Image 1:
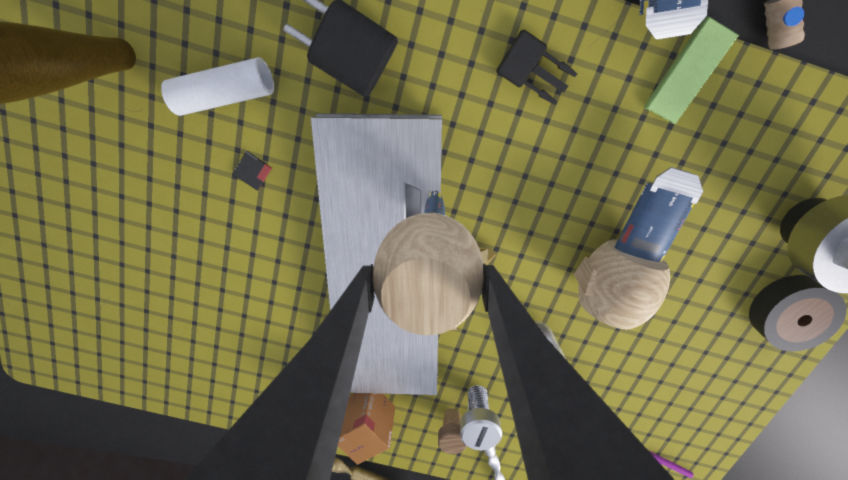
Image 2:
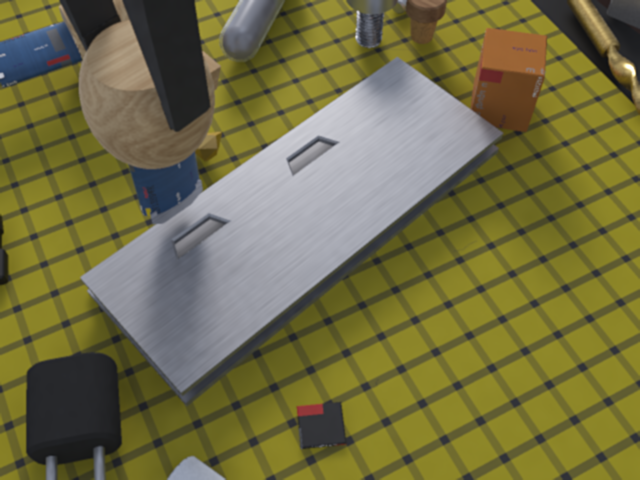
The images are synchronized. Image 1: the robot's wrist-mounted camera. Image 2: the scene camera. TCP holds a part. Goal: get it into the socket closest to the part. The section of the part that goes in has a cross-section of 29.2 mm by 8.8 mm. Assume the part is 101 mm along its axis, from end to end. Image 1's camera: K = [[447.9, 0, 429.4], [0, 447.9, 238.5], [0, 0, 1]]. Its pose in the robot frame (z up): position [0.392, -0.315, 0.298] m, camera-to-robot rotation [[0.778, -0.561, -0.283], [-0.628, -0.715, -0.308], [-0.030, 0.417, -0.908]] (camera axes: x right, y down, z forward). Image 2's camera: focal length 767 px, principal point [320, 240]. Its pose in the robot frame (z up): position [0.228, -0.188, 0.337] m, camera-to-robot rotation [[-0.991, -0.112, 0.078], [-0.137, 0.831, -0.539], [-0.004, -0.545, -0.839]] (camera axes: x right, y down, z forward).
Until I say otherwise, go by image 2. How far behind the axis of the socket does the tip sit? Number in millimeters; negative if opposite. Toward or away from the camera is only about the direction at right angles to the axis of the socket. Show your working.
Image 2: tip at [174, 210], socket at [197, 233]
Image 1: tip at [435, 207], socket at [412, 206]
Let g be the gap along the axis, d the offset away from image 2's camera, and s the offset to the right in image 2
s ≈ -7.7 mm
In image 2 it looks 13.1 mm out along the axis: 0.57 g + 0.82 d + 0.01 s = 13.1
In image 1 it looks 14.3 mm across the axis (right is positive): 0.97 d - 0.26 s = 14.3
Solving: g = 4.9 mm, d = 12.7 mm
Final answer: 12.7
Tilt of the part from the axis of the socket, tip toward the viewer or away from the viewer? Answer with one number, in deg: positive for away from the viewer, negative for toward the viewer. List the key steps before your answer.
Tip at [174, 210]
50 mm back along its center line: [159, 142]
If it were straight, that would be at [155, 142]
The difference has a component of 1.0 px toward the viewer
At about 1.78 px/mm, that's 1.0 / 1.78 = 0.6 mm
Its rear end leans asin(0.6 / 50) = 1° that way, so its tip points away from the viewer
Final answer: 1
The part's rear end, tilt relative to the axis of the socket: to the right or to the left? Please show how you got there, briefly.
Tip at [174, 210]
50 mm back along its center line: [159, 142]
If it were straight, that would be at [155, 142]
The difference has a component of 3.8 px to the right
At about 2.39 px/mm, that's 3.8 / 2.39 = 1.6 mm
Its rear end leans asin(1.6 / 50) = 2° that way, so its tip points to the left
Final answer: right
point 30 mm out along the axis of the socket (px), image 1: [409, 225]
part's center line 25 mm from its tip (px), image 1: [433, 224]
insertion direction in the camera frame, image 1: [0.03, -0.42, 0.91]
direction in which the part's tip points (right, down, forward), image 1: [0.05, -0.44, 0.90]
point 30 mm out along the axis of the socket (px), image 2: [188, 196]
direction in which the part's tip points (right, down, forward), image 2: [-0.03, 0.54, 0.84]
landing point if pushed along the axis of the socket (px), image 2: [176, 216]
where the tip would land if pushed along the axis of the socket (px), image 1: [435, 205]
